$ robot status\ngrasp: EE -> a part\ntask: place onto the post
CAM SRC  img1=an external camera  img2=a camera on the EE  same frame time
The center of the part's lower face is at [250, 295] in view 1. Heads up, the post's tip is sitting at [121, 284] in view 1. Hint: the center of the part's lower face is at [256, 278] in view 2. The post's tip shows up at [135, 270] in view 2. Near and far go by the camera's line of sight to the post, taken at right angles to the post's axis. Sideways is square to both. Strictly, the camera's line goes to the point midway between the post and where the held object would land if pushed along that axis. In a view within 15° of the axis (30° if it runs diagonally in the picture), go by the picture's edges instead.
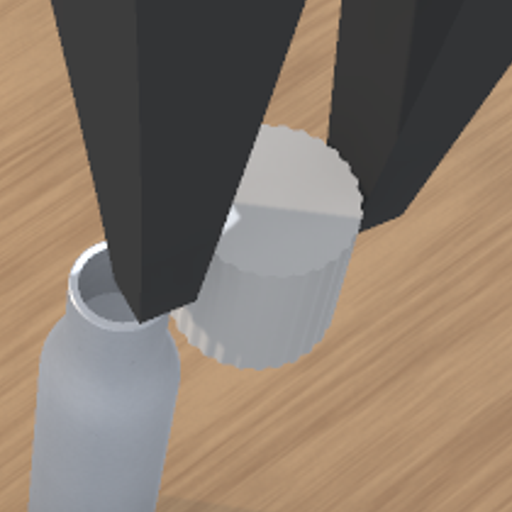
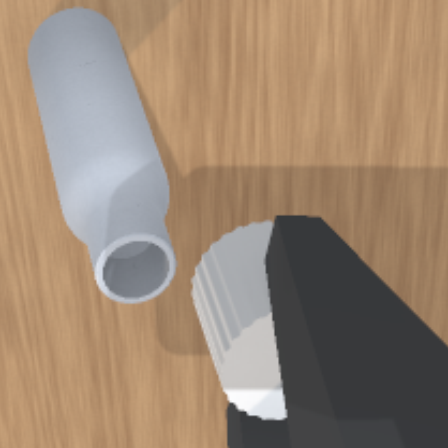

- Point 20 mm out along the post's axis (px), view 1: [133, 193]
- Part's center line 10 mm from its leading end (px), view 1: [261, 249]
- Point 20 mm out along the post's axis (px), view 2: [158, 349]
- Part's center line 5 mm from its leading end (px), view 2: [264, 298]
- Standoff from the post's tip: 14 mm
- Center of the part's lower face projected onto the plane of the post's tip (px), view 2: [235, 226]
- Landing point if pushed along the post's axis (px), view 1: [236, 354]

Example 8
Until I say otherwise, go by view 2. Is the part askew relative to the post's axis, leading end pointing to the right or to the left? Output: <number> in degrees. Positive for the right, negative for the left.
0

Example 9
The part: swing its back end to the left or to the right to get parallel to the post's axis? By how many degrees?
0 degrees

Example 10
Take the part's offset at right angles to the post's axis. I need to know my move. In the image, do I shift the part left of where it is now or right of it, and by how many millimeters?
Left of it, 16 mm

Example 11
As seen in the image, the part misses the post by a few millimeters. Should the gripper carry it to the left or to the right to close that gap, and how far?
To the left, 16 mm

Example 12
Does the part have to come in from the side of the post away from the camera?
No

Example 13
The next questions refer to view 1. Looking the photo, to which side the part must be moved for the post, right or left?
Left

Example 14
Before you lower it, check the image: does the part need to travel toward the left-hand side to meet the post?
Yes

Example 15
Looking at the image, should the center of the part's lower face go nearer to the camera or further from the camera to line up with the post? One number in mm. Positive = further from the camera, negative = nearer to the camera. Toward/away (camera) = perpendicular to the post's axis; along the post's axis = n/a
+6
